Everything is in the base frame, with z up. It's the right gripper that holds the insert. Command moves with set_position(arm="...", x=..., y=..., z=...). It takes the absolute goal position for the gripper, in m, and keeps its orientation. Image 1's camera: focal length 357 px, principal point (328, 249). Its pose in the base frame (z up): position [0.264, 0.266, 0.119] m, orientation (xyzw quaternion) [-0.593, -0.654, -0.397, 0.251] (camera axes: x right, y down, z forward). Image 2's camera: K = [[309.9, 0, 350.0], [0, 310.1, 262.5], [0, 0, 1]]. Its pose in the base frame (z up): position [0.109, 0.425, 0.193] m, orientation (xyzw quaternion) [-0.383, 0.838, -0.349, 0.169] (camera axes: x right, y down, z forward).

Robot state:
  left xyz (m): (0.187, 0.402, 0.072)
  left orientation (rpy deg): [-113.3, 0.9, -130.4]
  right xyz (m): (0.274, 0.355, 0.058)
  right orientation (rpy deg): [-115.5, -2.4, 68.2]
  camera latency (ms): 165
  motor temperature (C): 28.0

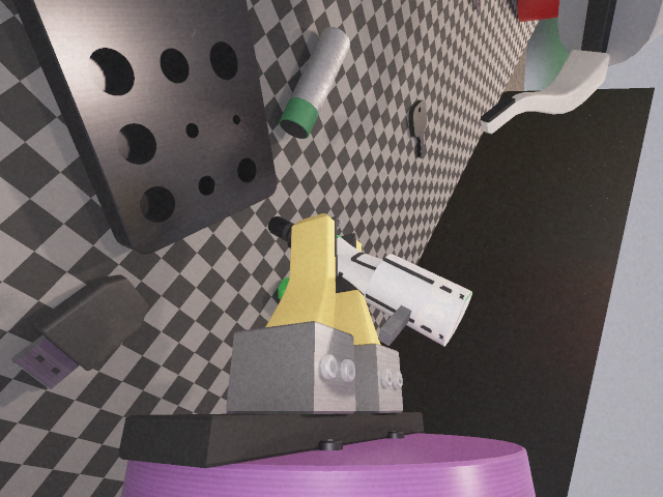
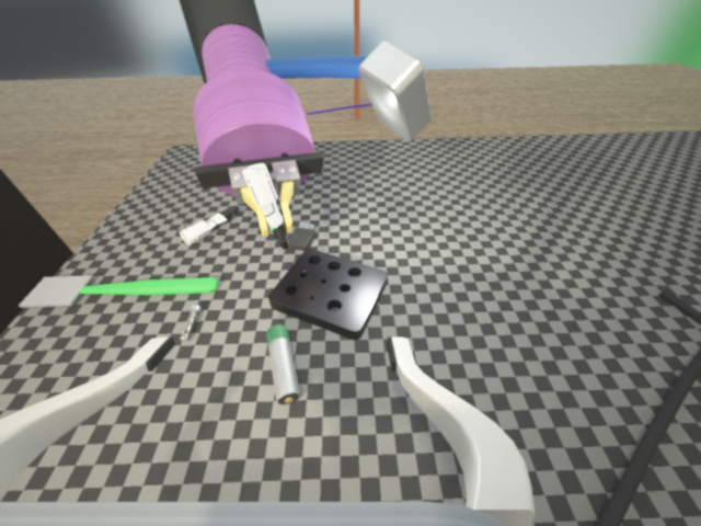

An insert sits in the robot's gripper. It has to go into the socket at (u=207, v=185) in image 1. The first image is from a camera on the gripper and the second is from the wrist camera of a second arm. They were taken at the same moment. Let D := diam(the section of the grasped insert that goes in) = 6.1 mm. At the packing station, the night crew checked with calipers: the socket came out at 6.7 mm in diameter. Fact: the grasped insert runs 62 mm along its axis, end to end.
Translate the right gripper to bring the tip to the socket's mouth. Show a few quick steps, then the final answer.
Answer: Now at (0.274, 0.355, 0.058)
Move by (-0.008, -0.007, -0.028)
x: 0.274 - 0.008 = 0.266
y: 0.355 - 0.007 = 0.348
z: 0.058 - 0.028 = 0.030
Final answer: set_position(arm="right", x=0.266, y=0.348, z=0.030)
